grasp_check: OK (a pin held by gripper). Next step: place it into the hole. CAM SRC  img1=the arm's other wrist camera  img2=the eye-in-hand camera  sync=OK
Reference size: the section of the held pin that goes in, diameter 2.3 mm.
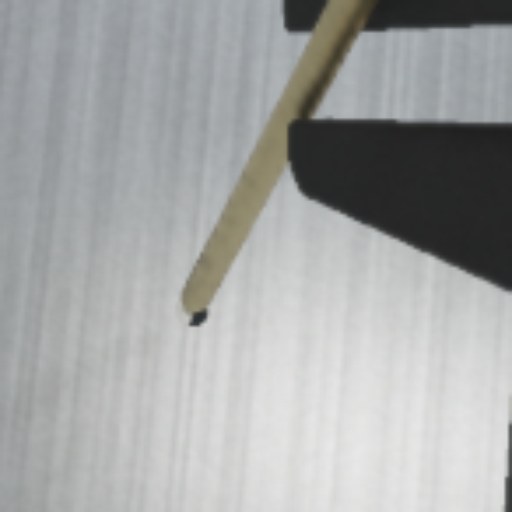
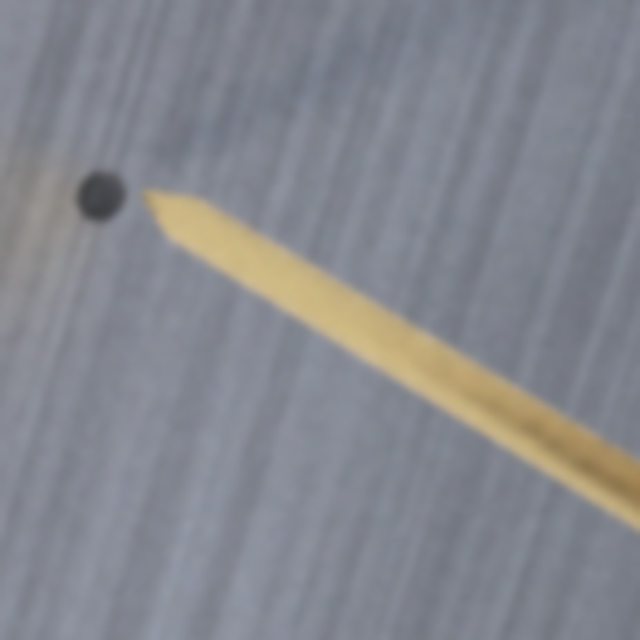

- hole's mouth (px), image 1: [191, 311]
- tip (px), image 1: [187, 312]
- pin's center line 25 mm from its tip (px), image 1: [254, 187]
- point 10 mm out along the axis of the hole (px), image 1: [242, 299]
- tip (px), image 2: [144, 193]
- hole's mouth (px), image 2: [101, 195]
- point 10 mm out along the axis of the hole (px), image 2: [207, 214]
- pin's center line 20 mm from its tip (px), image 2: [413, 357]
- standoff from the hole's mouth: 2.0 mm
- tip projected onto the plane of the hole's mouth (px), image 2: [123, 189]
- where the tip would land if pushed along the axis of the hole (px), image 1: [178, 315]
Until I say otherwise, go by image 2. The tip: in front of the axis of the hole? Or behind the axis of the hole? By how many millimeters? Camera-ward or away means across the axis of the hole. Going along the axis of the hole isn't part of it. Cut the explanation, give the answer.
behind, 1.1 mm
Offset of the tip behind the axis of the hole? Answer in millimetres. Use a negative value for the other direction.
1.1
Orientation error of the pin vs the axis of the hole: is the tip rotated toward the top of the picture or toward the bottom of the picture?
up
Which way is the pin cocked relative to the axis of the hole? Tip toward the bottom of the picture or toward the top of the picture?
up
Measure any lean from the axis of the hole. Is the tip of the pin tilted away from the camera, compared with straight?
No
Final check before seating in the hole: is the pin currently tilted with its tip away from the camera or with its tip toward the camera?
It is tilted with its tip 11° toward the camera.
